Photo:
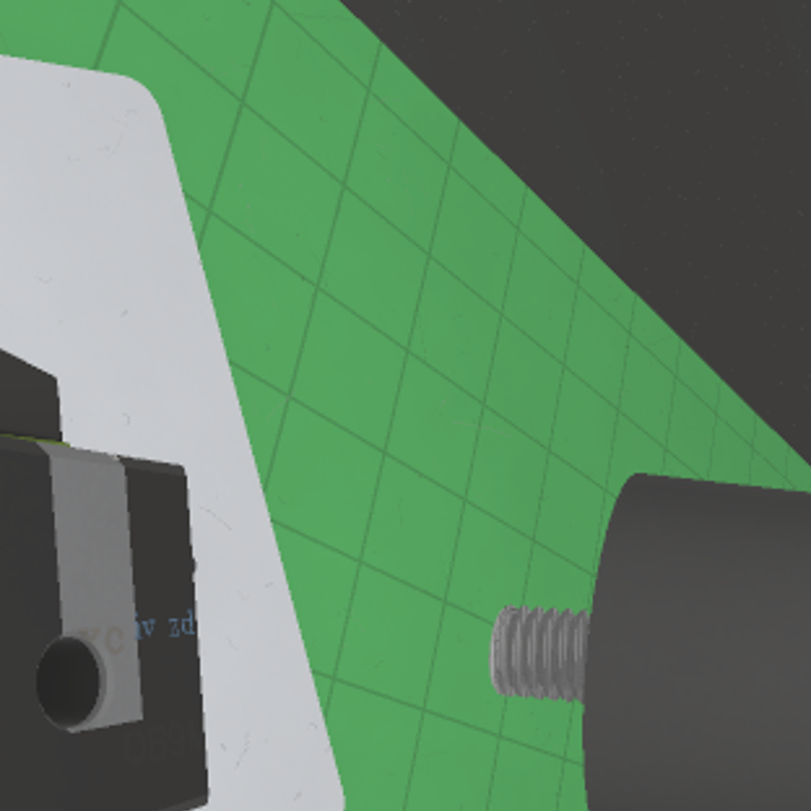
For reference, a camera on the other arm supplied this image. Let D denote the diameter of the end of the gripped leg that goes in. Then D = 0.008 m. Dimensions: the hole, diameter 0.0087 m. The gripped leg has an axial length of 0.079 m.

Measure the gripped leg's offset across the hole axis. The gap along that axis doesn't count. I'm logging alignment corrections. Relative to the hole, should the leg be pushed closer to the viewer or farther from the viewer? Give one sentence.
It should be pushed closer to the viewer.
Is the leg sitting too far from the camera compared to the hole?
Yes
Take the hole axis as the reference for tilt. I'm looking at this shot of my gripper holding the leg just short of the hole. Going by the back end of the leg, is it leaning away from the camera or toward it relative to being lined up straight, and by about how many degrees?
Away from the camera, 3°
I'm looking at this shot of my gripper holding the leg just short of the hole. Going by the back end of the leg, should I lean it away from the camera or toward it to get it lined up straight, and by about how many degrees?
Toward the camera, 3°
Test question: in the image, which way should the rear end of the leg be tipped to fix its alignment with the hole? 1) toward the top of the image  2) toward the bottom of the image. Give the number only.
1
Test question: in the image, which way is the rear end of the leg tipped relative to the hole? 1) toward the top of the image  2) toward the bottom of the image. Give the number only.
2
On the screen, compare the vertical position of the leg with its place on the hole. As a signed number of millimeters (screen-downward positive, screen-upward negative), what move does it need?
+1.2 mm
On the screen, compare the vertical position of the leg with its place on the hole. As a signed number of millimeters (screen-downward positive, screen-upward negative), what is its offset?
-1.2 mm
